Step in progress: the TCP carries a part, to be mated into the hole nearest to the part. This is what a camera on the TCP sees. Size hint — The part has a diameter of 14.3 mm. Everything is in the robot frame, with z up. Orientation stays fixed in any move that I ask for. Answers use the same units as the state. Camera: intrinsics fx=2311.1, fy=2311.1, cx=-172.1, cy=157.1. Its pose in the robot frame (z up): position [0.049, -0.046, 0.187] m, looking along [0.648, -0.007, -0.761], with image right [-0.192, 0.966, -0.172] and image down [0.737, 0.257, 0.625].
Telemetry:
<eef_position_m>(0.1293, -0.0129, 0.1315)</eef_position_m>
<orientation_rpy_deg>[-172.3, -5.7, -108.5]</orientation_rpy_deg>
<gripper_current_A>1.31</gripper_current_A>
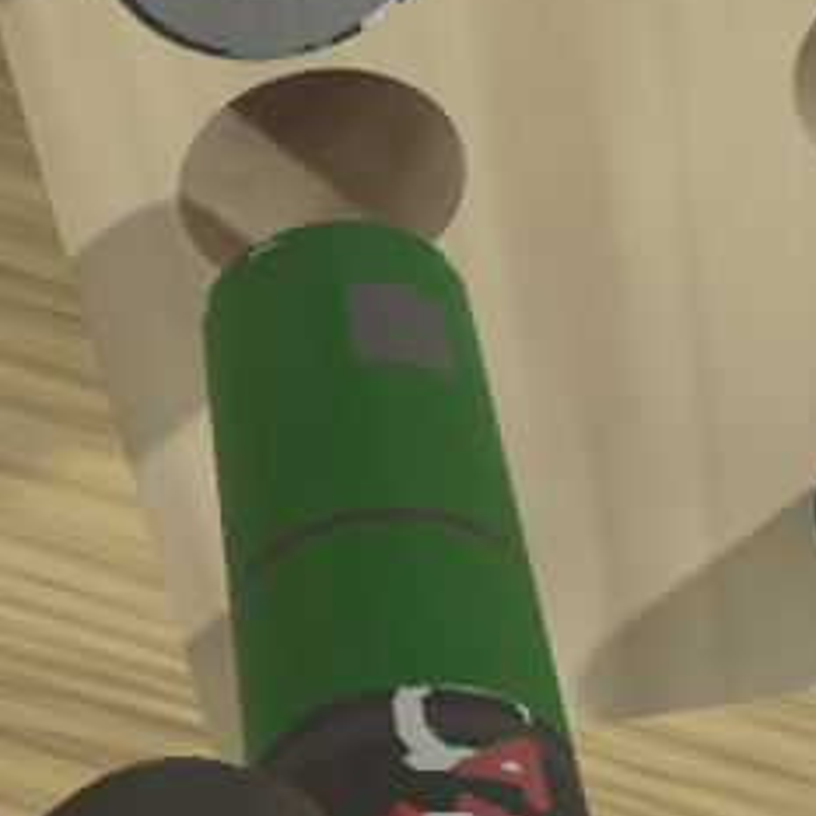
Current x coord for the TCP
0.1293 m
